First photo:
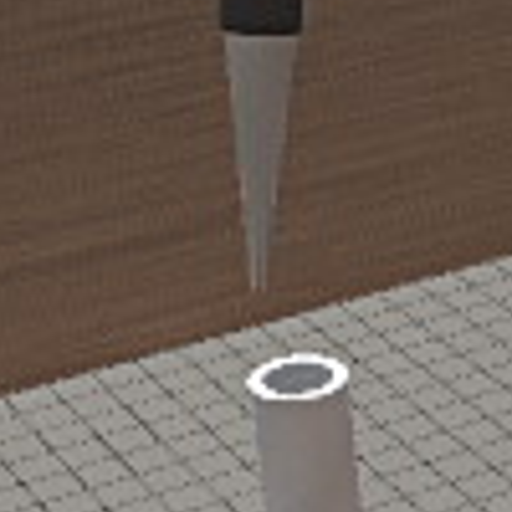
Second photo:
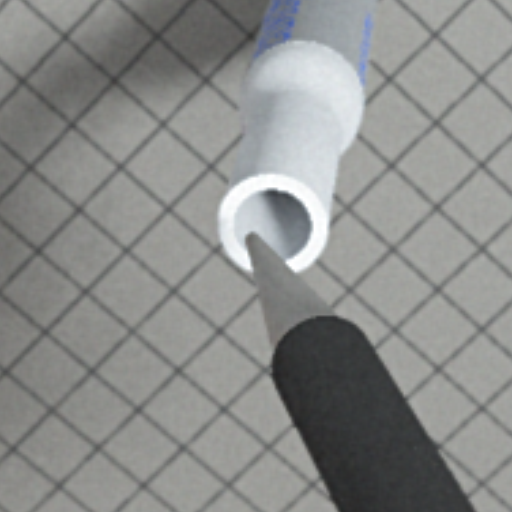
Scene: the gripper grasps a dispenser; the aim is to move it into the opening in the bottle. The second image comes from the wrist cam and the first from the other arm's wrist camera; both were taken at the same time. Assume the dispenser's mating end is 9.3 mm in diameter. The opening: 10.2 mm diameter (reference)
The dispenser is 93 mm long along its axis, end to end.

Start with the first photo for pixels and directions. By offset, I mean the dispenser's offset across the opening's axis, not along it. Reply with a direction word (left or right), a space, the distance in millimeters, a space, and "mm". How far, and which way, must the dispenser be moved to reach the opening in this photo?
right 4 mm
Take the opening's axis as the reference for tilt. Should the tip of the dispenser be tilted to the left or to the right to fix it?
The tip should be tilted to the right.
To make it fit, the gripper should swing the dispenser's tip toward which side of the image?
Right
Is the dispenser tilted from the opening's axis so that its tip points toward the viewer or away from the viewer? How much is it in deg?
16° toward
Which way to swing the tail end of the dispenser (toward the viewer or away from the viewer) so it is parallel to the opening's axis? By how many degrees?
16° toward
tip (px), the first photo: (258, 288)
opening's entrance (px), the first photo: (297, 377)
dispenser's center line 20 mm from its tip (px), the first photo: (259, 140)
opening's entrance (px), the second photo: (272, 225)
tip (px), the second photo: (251, 239)
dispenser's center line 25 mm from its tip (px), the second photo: (300, 324)
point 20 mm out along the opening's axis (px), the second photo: (258, 288)
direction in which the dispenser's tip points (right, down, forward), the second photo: [-0.30, -0.37, 0.88]
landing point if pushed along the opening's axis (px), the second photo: (262, 198)
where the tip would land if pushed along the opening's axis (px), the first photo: (269, 379)
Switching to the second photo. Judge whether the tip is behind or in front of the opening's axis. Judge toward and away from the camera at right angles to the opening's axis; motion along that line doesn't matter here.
in front
